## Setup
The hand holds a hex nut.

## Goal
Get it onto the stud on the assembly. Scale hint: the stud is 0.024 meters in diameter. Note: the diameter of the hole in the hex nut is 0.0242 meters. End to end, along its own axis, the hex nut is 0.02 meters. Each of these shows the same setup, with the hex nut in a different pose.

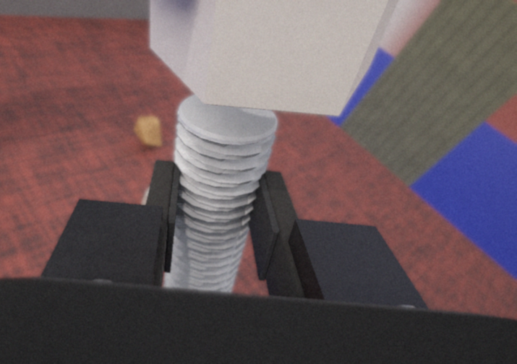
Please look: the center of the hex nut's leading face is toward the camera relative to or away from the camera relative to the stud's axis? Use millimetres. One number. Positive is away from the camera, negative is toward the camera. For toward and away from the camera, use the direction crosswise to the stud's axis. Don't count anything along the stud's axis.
-1.6
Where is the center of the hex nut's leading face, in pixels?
(260, 59)

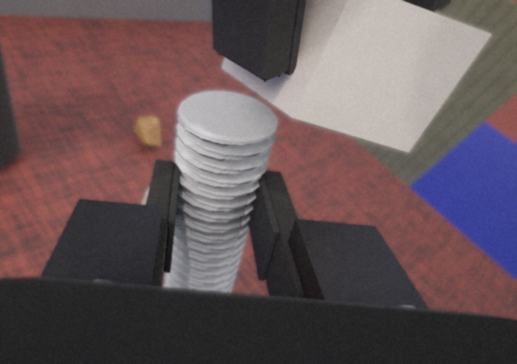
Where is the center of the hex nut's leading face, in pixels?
(318, 99)

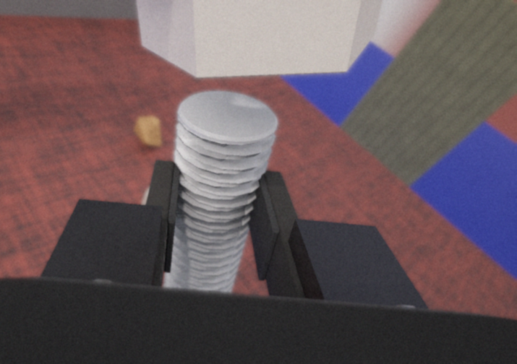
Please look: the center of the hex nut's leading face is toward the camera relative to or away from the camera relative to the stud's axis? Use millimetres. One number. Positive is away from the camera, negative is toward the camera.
-2.9
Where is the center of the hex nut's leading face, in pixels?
(256, 42)

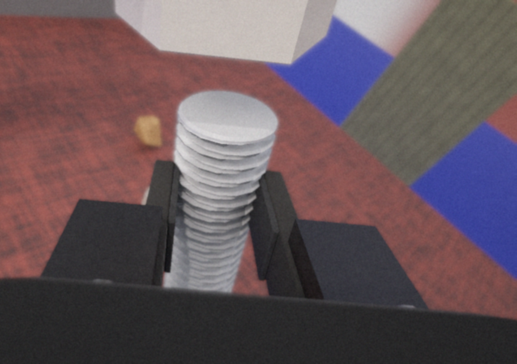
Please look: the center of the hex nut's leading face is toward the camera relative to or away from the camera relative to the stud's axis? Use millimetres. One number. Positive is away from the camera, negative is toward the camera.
4.5
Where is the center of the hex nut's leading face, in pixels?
(221, 25)

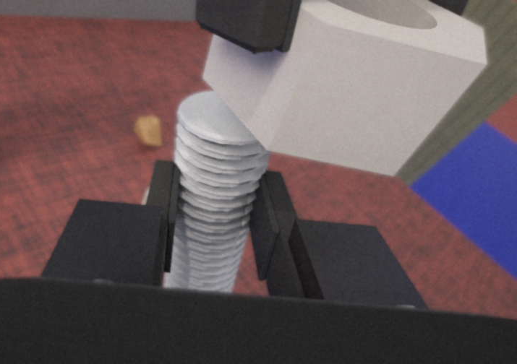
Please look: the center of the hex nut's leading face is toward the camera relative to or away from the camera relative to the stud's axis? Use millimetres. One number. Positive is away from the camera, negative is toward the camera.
-3.8
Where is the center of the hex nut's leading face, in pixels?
(308, 102)
